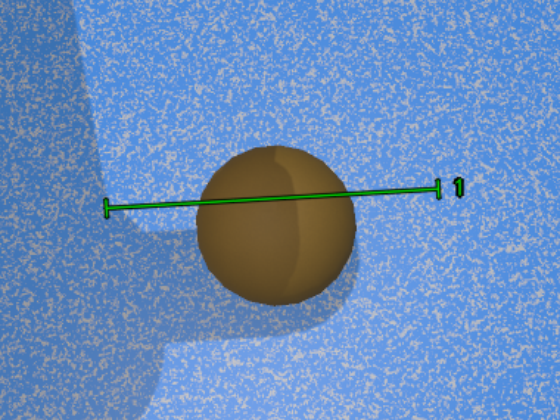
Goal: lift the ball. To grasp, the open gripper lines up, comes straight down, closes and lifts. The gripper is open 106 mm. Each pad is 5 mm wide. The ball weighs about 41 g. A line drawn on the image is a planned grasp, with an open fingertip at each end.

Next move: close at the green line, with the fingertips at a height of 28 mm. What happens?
It's held firmly, and lifts cleanly.
